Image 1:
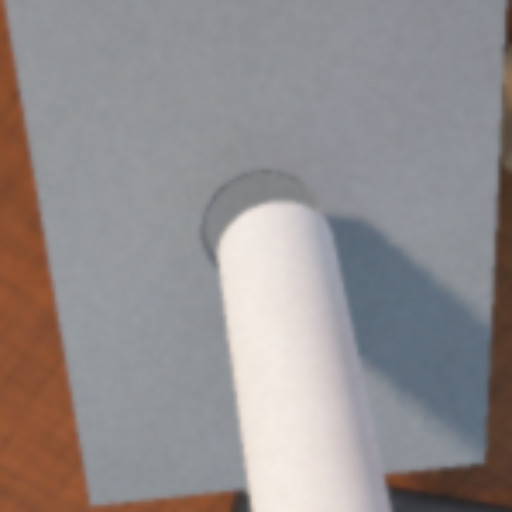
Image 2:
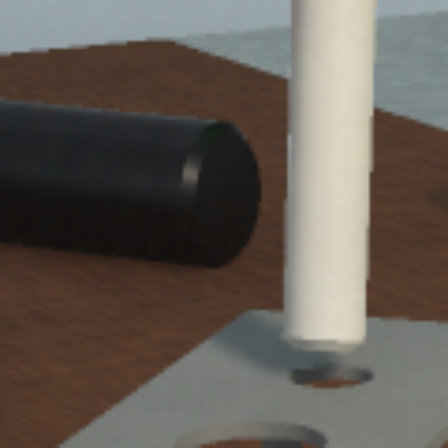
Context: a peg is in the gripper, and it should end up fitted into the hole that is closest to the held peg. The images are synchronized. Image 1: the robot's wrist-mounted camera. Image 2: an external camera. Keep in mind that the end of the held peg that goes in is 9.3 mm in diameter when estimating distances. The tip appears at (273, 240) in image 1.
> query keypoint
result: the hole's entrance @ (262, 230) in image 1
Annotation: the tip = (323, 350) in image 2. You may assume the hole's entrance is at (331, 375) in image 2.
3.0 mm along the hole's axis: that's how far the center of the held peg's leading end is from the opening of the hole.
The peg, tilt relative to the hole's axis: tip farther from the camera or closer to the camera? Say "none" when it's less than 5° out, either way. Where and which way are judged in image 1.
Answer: closer
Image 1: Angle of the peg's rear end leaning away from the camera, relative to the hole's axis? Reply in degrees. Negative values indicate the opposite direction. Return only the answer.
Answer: 14
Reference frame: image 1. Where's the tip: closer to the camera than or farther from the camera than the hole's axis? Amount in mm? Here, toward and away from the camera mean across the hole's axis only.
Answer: 0.2 mm closer
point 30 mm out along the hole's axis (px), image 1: (300, 418)
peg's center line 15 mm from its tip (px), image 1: (296, 369)
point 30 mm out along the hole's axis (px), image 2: (320, 107)
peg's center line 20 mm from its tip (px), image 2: (329, 169)
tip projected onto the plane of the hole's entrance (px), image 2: (324, 375)
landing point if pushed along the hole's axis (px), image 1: (270, 225)
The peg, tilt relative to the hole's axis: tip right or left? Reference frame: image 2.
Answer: left
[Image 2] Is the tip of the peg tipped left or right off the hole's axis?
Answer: left
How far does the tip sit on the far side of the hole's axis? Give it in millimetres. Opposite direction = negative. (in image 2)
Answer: -0.1
